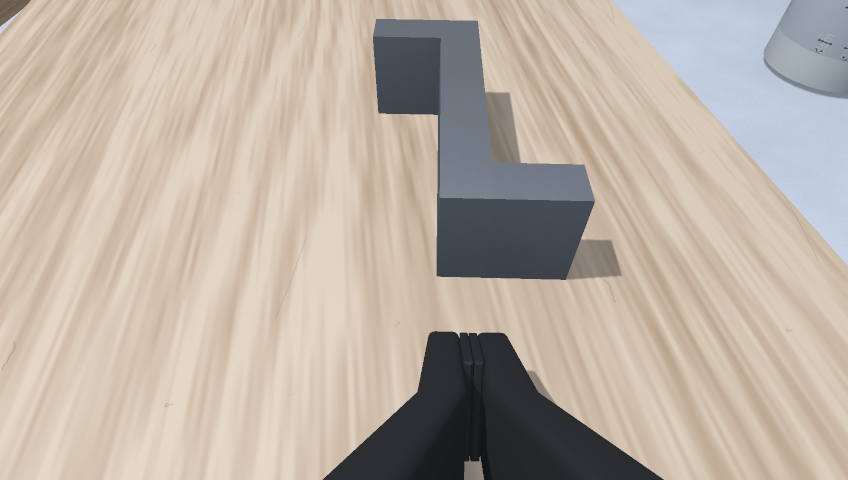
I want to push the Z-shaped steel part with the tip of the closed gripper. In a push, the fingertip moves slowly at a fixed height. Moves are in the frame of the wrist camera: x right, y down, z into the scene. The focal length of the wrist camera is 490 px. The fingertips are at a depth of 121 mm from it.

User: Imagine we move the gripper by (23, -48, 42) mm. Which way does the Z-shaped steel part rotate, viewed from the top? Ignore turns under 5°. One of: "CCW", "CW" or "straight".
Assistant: CCW

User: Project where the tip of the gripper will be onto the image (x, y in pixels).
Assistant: (523, 197)

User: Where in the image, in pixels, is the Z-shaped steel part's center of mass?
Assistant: (459, 133)

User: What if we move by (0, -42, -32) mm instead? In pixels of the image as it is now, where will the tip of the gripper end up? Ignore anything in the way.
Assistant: (481, 192)

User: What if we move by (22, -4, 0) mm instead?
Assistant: (555, 358)

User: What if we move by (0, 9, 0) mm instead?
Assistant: (466, 413)

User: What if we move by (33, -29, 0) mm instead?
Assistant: (598, 259)

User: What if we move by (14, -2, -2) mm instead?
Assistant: (524, 371)
